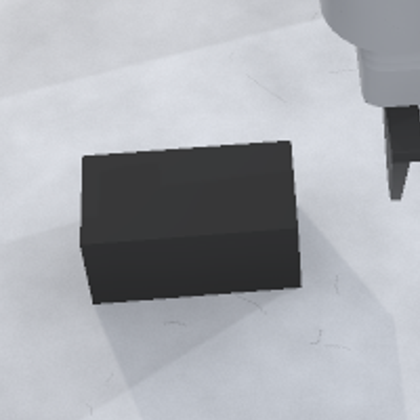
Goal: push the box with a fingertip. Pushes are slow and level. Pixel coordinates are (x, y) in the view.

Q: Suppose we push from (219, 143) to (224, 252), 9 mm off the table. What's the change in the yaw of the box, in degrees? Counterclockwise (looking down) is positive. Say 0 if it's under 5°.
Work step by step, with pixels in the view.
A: In the view, it goes mostly down.
The center of mass is at (192, 221). Projected to the push's height, it's at (194, 237).
The push's line passes right of the center of mass.
Pushing down, right of the center of mass, turns it clockwise.
Answer: -48
